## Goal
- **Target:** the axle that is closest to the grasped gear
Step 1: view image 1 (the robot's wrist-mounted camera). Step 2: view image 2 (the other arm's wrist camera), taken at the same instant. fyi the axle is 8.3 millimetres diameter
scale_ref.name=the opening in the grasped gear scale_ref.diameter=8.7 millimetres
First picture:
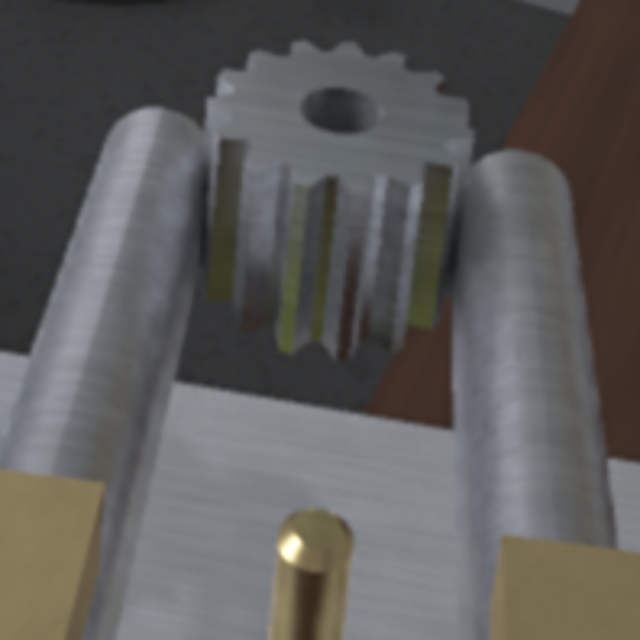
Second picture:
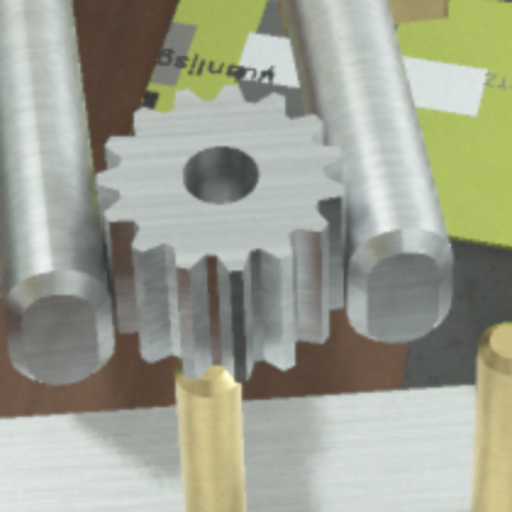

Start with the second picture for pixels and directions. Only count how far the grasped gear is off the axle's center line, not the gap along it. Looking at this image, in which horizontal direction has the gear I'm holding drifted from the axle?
To the right.
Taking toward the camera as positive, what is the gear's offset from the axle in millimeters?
9.1 mm
